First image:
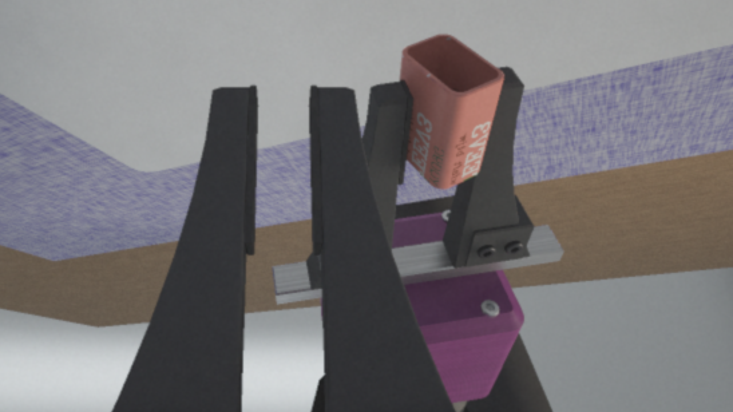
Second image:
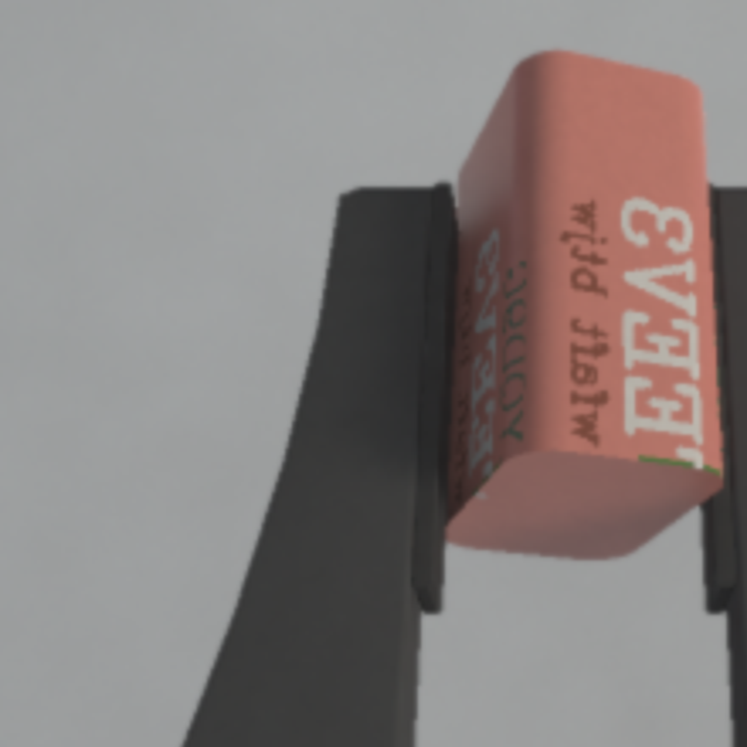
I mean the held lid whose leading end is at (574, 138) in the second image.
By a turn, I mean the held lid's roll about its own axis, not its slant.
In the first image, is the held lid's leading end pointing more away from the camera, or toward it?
Toward

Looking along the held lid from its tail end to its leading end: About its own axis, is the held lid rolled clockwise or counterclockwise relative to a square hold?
Clockwise

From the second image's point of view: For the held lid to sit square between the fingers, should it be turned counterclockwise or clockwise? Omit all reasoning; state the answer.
Counterclockwise

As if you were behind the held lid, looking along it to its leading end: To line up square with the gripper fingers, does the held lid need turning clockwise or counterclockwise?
Counterclockwise
